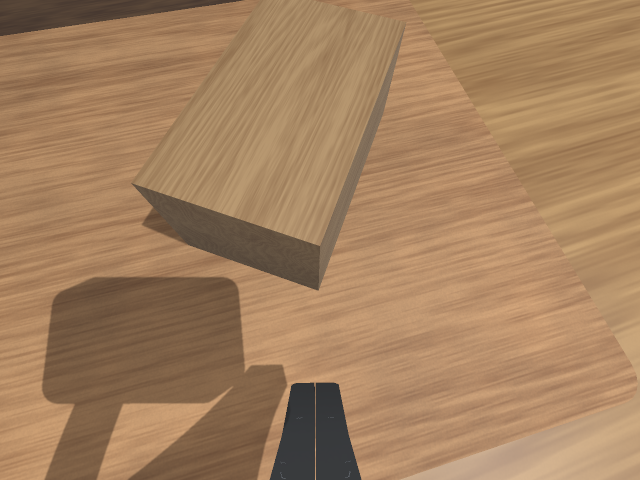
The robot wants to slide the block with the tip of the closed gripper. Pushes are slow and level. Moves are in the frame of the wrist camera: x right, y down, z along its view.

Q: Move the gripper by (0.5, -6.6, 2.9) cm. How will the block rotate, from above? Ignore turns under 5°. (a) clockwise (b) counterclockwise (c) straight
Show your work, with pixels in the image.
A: The push goes from (315, 392) to (329, 171).
In the image, it goes mostly up.
The center of mass is at (292, 138). Projected to the push's height, it's at (289, 107).
The push's line passes right of the center of mass.
Pushing up, right of the center of mass, turns it counterclockwise.
Answer: b

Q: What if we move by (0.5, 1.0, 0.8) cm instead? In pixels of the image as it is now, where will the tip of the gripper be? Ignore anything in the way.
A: (331, 414)

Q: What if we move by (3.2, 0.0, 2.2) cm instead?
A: (409, 362)

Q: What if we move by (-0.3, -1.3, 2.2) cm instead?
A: (306, 325)

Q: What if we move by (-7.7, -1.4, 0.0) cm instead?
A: (31, 340)
